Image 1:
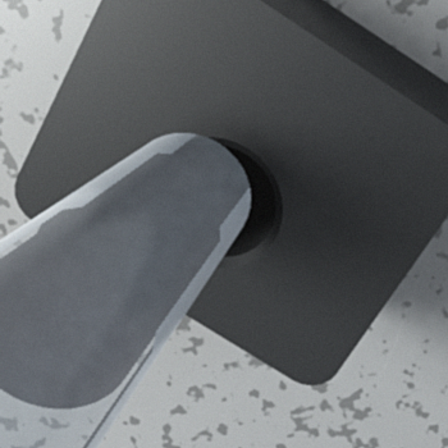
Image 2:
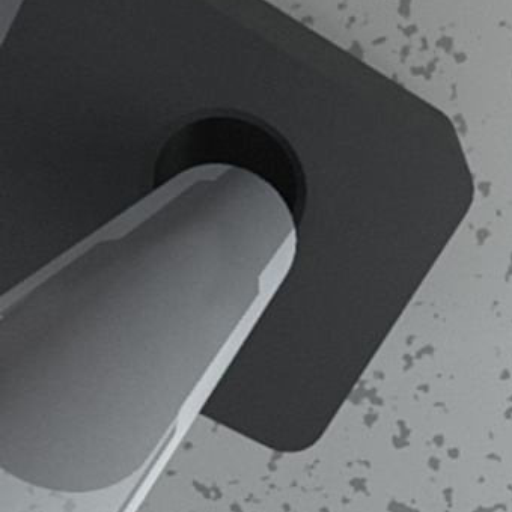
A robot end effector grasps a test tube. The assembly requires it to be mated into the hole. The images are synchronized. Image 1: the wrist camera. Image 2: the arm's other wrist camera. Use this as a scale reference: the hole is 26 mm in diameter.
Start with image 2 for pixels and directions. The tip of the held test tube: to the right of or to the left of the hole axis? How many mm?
1.4 mm right

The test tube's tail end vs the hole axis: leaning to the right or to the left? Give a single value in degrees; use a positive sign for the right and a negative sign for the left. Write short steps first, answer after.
Tip at (224, 234)
50 mm back along its center line: (113, 349)
If it were straight, that would be at (150, 350)
The difference has a component of 37.4 px to the left
At about 8.42 px/mm, that's 37.4 / 8.42 = 4.4 mm
Its tail end leans asin(4.4 / 50) = 5° that way, so its tip points to the right
Answer: -5

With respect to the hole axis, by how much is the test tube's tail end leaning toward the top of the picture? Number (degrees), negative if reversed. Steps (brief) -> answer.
Tip at (224, 234)
50 mm back along its center line: (113, 349)
If it were straight, that would be at (150, 350)
The difference has a component of 1.6 px toward the top of the picture
At about 7.59 px/mm, that's 1.6 / 7.59 = 0.2 mm
Its tail end leans asin(0.2 / 50) = 0° that way
Answer: 0

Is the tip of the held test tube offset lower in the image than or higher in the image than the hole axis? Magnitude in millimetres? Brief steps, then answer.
Tip at (224, 234), hole at (223, 189)
Gap along the axis ≈ 10.6 mm
Pushed straight in, it lands at (234, 218)
Its miss has a component of 29.1 px toward the bottom of the picture
Scale that way ≈ 5.29 px/mm
Offset = 29.1 / 5.29 = 5.5 mm
Answer: 5.5 mm lower
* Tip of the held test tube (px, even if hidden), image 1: (189, 193)
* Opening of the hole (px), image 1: (215, 204)
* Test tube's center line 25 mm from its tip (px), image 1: (150, 231)
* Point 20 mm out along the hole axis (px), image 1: (182, 233)
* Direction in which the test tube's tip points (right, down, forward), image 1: [0.00, -0.32, 0.95]
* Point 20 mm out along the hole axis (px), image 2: (201, 218)
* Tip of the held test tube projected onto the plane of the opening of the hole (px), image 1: (207, 180)

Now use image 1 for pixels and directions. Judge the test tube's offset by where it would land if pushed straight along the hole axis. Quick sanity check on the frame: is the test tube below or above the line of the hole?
Above

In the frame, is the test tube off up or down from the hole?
up
